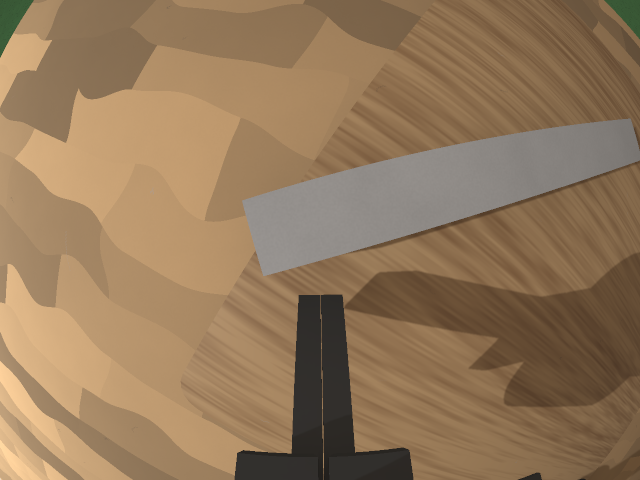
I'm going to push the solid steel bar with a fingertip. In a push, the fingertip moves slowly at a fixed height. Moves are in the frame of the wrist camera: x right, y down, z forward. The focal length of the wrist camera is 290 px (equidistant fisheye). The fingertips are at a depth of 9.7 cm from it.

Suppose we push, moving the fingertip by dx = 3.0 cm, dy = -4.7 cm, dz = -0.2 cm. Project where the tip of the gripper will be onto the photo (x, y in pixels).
(408, 168)

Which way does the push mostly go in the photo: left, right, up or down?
up

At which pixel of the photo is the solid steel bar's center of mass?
(513, 168)

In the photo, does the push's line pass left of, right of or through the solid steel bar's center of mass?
Left of it

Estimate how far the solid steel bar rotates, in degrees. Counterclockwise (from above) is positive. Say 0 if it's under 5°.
-14
